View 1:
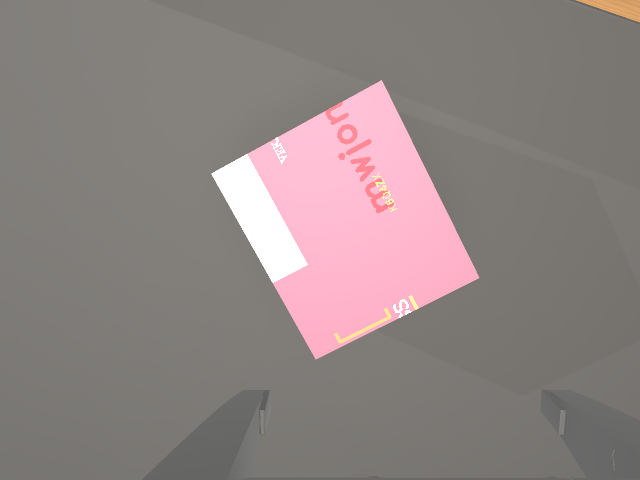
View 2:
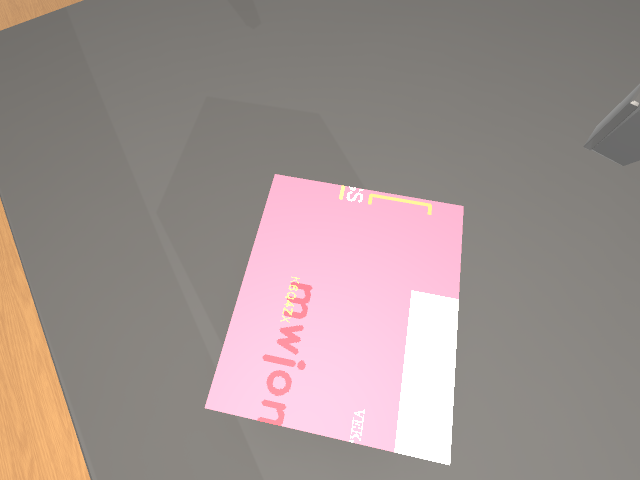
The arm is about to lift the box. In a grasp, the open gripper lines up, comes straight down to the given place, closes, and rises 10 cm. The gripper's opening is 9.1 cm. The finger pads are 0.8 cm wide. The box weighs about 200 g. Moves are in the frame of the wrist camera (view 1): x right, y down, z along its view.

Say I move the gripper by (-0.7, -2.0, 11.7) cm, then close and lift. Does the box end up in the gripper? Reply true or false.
false
